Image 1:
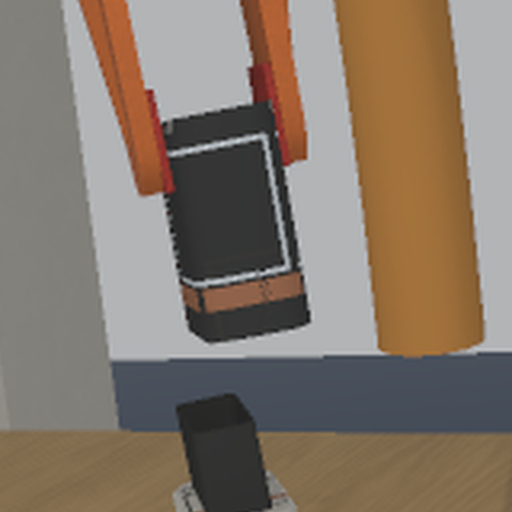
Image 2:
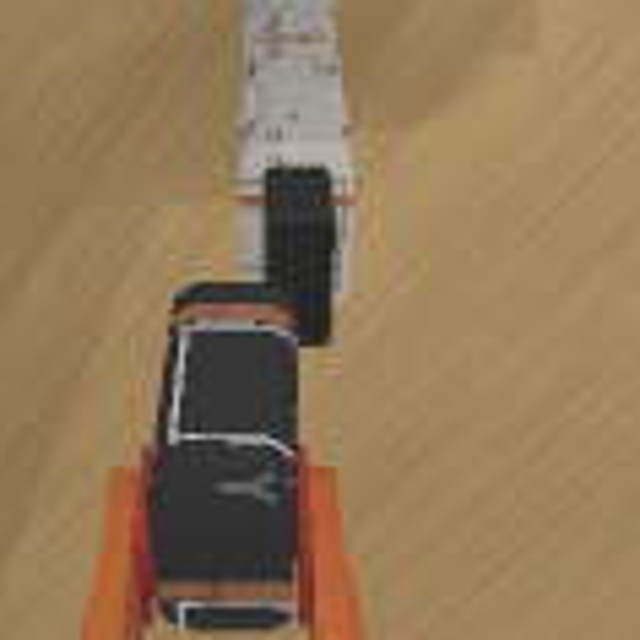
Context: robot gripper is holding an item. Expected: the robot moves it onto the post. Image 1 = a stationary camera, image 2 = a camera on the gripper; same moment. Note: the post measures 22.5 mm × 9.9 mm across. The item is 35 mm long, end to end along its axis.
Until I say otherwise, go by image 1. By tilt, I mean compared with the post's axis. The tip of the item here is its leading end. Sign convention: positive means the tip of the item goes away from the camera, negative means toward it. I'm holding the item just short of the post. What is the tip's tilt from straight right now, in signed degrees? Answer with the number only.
-4
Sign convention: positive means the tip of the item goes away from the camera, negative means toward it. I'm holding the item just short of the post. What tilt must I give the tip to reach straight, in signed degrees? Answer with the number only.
4
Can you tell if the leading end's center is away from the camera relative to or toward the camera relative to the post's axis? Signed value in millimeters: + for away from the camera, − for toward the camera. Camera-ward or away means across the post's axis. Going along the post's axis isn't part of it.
7.7
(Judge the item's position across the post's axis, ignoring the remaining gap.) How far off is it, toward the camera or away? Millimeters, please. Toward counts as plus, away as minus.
-7.7 mm
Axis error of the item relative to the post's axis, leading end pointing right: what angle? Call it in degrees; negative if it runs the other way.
-1
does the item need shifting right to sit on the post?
no
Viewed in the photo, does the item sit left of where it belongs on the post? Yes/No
No
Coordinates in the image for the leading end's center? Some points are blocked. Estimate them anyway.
x=247, y=327
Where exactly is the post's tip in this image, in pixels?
x=213, y=413
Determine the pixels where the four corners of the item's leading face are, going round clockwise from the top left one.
x=185, y=329, x=283, y=310, x=317, y=324, x=208, y=346
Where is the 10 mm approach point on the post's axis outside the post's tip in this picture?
x=200, y=351
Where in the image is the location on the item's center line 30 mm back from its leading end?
x=213, y=141
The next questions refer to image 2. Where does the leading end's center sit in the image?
x=236, y=366
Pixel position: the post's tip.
x=298, y=281
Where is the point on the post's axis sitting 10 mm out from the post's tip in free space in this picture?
x=300, y=321
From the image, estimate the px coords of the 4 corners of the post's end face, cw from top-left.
x=264, y=212, x=336, y=212, x=331, y=346, x=263, y=346
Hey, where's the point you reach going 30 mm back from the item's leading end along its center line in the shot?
x=225, y=528
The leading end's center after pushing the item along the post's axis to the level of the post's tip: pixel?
x=237, y=321
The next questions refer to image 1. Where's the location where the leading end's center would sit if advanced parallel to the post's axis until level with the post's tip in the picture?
x=261, y=392
